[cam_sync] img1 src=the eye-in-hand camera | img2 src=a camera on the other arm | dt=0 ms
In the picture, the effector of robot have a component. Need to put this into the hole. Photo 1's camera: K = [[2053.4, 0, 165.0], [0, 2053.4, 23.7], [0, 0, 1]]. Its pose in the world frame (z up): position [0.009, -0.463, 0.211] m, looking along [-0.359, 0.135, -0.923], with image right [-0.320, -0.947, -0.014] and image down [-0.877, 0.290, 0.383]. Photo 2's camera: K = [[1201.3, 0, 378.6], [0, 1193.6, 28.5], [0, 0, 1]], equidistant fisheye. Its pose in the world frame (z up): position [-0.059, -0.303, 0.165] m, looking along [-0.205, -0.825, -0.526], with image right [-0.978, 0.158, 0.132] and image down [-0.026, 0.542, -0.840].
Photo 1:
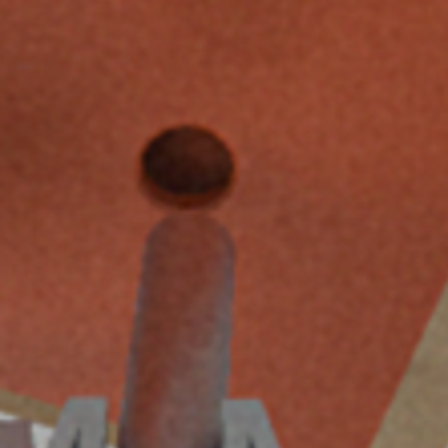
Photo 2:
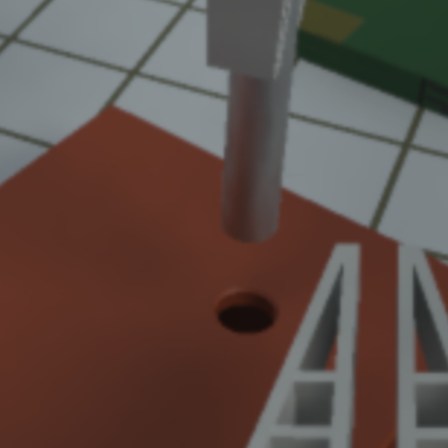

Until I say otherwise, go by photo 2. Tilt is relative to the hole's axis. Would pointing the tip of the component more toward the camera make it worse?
No

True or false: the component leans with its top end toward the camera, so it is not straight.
True

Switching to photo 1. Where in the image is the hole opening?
[186, 170]

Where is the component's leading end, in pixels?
[189, 252]

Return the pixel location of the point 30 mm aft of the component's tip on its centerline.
[171, 440]

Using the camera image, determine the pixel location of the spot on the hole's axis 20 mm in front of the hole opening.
[185, 270]

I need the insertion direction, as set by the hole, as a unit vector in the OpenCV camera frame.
[0.01, -0.38, 0.92]

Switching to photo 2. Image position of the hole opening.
[245, 310]

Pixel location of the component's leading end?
[249, 223]

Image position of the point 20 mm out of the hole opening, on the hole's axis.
[254, 215]

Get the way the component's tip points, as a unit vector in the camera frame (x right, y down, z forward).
[-0.12, 0.82, 0.56]

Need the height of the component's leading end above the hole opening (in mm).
18.0 mm

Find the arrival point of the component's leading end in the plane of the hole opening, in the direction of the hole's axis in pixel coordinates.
[241, 307]

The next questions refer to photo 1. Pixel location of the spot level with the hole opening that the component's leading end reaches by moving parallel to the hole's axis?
[190, 163]

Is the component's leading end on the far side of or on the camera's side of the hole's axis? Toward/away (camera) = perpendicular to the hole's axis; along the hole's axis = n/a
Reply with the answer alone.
camera's side

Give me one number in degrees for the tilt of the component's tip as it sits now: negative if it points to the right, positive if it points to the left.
-3°
